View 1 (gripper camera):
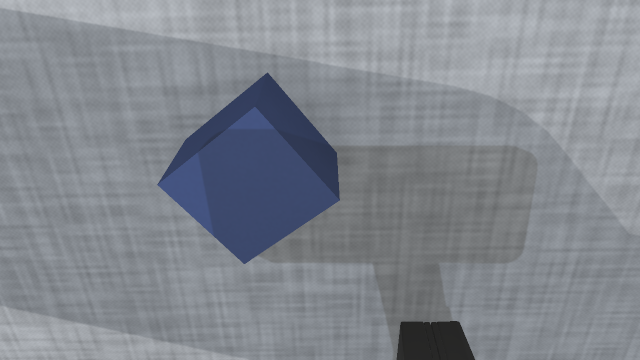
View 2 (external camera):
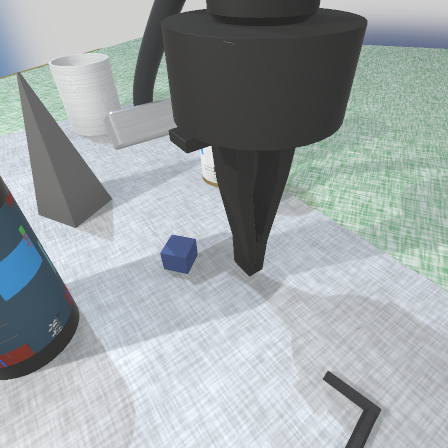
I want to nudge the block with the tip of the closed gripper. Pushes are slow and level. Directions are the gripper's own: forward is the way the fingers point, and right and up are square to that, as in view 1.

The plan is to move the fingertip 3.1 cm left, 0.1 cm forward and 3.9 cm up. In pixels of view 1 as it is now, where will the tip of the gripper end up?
(280, 205)

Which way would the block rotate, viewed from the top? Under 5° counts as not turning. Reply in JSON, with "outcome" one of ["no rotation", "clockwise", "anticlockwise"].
{"outcome": "no rotation"}
